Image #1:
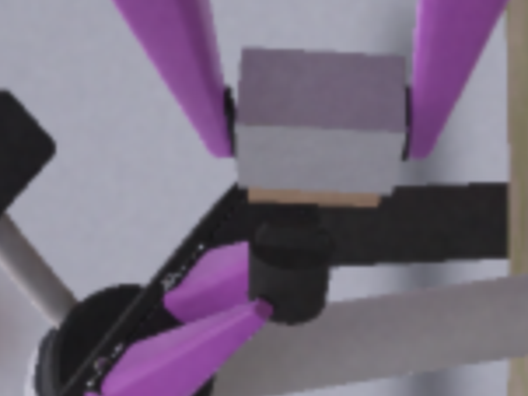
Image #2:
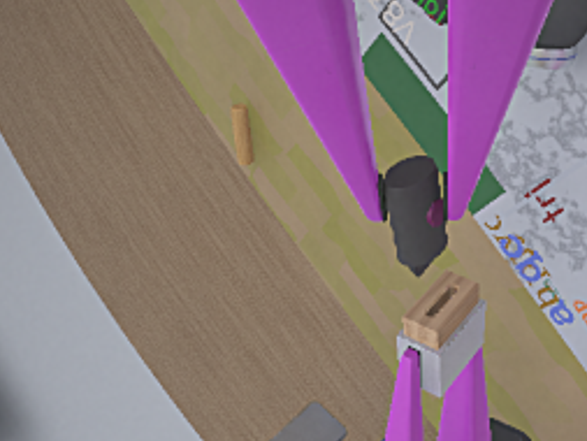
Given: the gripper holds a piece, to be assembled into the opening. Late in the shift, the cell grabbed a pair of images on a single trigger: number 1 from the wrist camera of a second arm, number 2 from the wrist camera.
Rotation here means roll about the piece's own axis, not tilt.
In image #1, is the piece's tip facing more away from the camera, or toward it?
Toward

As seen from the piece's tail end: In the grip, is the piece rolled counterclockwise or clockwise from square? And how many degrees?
Clockwise, 28°

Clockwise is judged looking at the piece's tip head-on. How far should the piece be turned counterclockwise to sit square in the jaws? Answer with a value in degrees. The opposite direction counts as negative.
-28

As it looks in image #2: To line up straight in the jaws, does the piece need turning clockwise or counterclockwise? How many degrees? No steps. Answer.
Counterclockwise, 28°
